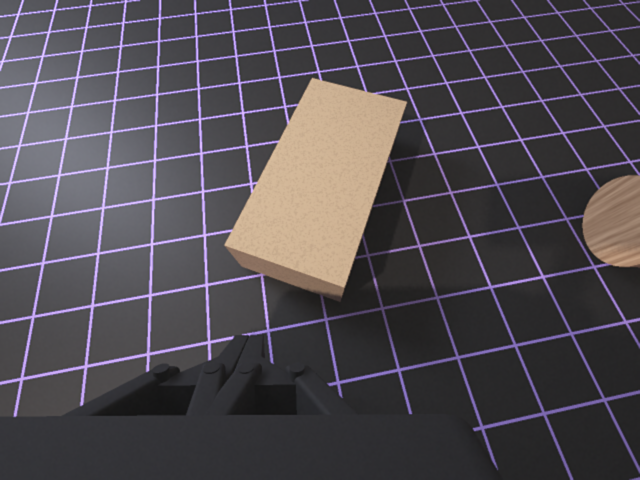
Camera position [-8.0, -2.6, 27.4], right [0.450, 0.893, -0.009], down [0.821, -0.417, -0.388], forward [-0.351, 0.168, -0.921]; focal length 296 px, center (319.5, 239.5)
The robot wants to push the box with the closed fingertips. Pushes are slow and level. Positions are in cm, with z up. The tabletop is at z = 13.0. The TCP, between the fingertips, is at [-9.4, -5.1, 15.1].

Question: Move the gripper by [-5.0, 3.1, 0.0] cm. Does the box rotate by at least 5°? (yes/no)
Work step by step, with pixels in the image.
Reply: The push goes from [251, 361] to [273, 226].
In the image, it goes mostly up.
The center of mass is at [325, 183]. Projected to the push's height, it's at [325, 176].
The push's line passes left of the center of mass.
Pushing up, left of the center of mass, turns it clockwise.
Answer: yes
